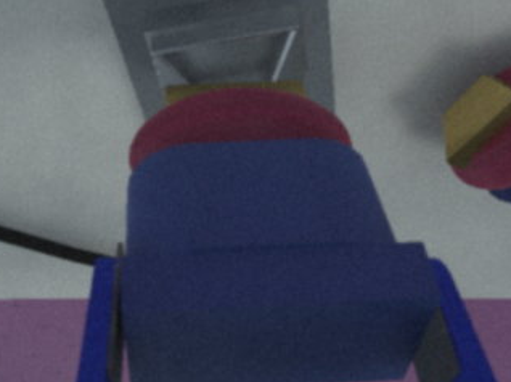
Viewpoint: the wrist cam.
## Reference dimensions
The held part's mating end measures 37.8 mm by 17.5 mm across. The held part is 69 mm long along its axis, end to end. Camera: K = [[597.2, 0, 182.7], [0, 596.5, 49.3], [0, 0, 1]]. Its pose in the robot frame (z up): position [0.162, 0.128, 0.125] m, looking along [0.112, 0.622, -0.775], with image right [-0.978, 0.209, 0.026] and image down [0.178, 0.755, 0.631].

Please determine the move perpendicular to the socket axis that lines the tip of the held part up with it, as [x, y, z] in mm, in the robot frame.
[-0.8, 2.7, 0.0]
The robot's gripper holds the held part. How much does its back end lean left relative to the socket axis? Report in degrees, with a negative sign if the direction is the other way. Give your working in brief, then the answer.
Tip at [231, 104]
50 mm back along its center line: [259, 260]
If it were straight, that would be at [252, 265]
The difference has a component of 8.1 px right
At about 4.6 px/mm, that's 8.1 / 4.6 = 1.8 mm
Its back end leans asin(1.8 / 50) = 2° that way, so its tip points left
Final answer: -2
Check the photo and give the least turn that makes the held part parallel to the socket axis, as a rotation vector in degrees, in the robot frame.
[-2, 2, 0]
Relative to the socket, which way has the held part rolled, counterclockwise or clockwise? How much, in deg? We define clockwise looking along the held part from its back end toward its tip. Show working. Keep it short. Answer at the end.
Across its tip, its midline runs from [170, 107] to [292, 102]
Matched to the socket, that would run from [172, 116] to [292, 93]
So it's rolled about 12° clockwise
Final answer: clockwise, 12°
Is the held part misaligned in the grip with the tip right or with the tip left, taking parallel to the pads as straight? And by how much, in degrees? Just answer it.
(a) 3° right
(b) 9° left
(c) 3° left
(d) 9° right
c
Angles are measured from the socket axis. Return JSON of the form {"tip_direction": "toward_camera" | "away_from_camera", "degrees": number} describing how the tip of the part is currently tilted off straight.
{"tip_direction": "away_from_camera", "degrees": 2}
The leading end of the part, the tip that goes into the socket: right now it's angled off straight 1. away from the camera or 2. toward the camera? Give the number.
1
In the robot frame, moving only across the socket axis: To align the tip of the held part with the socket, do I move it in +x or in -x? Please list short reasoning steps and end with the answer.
Move right ≈ 1.0 mm, along [-1.00, 0.06, 0.00]
Move away from the camera ≈ 2.6 mm, along [0.06, 1.00, 0.00]
x: 1.0 × -1.0 + 2.6 × 0.06 = -0.8 mm
Final answer: -x
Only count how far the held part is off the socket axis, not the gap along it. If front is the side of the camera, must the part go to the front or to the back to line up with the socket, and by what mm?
To the back, 2.6 mm.
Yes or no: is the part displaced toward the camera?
Yes
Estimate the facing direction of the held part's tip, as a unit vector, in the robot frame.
[0.04, 0.03, -1.00]
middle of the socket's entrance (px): [230, 68]
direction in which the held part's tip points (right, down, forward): [-0.06, -0.60, 0.80]
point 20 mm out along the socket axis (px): [236, 114]
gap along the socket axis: 18.8 mm
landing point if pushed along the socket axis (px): [226, 62]
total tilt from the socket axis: 3°
